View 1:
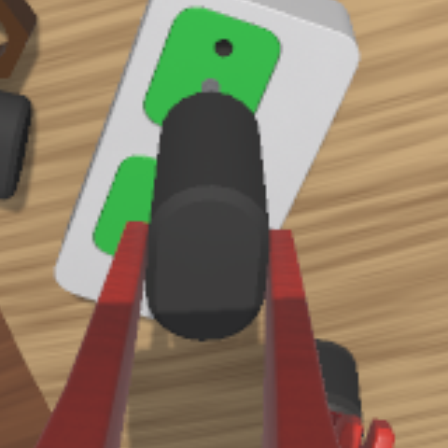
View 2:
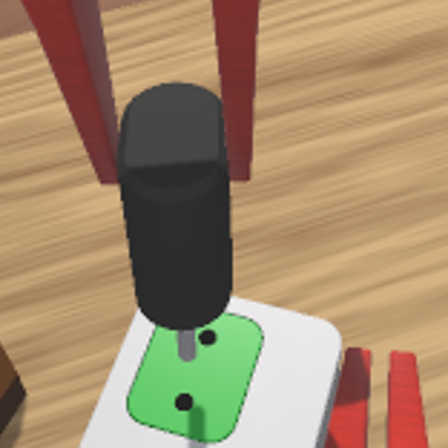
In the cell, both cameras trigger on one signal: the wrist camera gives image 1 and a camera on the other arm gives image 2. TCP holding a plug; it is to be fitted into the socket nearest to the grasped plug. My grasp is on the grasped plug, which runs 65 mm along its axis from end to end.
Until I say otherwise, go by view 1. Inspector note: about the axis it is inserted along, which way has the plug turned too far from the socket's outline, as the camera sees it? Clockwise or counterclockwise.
counterclockwise

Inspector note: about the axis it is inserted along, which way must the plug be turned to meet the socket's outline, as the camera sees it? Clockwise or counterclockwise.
clockwise

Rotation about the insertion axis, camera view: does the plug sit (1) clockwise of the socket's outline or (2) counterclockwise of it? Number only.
2

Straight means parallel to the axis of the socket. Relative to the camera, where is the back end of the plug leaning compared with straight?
Toward the camera

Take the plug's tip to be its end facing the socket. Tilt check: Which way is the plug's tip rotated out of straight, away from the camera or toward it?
The tip is rotated 4.6° away from the camera.

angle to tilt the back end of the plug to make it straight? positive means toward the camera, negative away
-4.6°
